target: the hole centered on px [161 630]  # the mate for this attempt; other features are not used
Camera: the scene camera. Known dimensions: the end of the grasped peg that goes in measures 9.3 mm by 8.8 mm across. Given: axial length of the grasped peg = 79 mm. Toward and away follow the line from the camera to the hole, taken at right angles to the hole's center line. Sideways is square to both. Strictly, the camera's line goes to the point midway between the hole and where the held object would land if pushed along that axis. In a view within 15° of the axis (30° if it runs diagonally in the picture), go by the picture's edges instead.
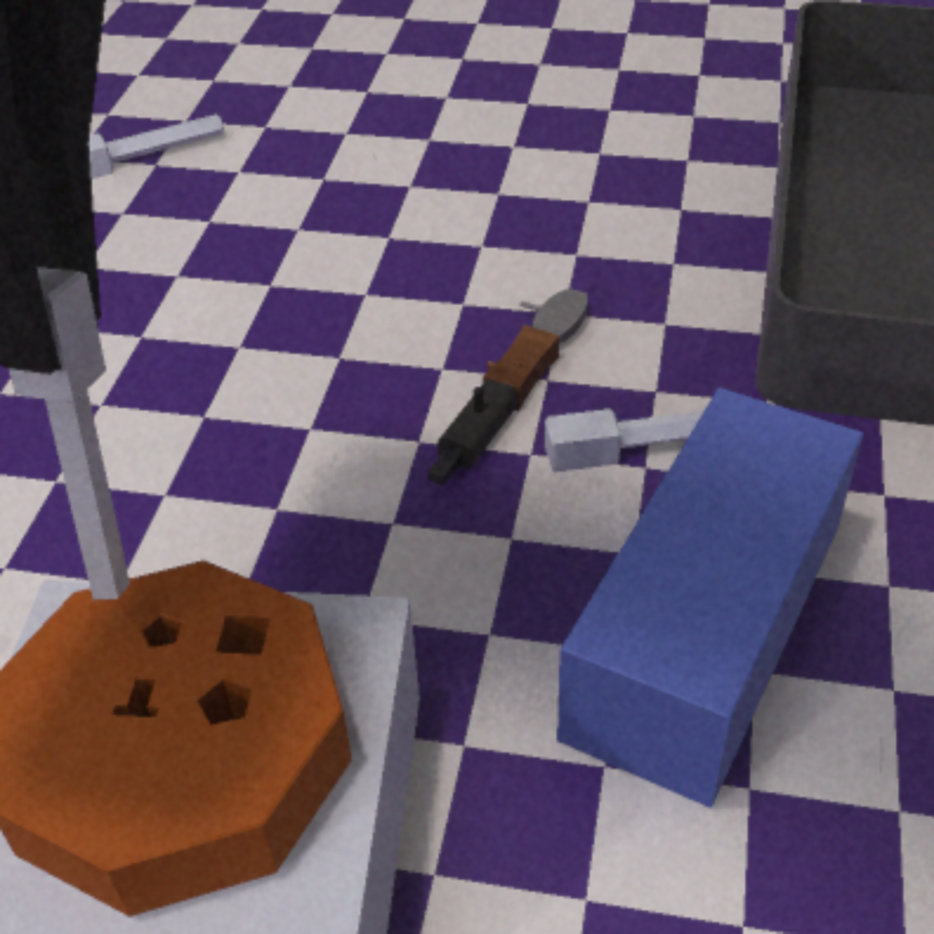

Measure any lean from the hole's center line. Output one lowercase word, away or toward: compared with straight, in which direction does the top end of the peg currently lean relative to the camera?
away

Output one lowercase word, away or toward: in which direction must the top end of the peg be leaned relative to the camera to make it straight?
toward

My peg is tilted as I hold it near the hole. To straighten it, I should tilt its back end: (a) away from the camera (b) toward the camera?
b

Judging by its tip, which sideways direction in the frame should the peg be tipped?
Right

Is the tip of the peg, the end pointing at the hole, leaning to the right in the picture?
No

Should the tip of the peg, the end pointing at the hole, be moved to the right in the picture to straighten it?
Yes

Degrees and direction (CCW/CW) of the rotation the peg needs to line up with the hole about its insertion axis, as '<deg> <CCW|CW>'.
10 CCW

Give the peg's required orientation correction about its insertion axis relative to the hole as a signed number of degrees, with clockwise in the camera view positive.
-10°

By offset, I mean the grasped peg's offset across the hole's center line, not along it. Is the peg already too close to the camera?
No

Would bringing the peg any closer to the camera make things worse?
No

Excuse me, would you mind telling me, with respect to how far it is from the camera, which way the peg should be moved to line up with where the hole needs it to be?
Nearer the camera

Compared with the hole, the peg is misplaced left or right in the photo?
Left

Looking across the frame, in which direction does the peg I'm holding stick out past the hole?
To the left.

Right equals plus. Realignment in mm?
8 mm
